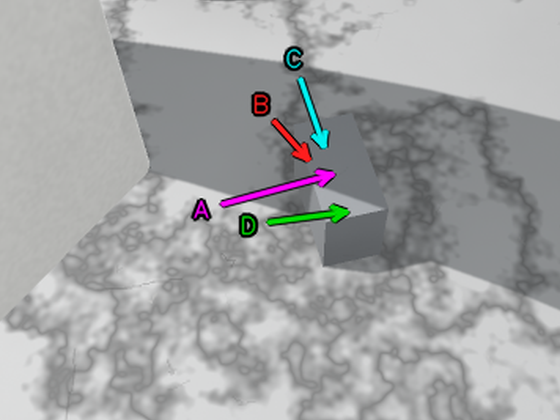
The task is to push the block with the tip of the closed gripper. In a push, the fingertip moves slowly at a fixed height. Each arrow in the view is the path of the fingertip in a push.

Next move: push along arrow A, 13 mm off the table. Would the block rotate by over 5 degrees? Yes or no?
Yes
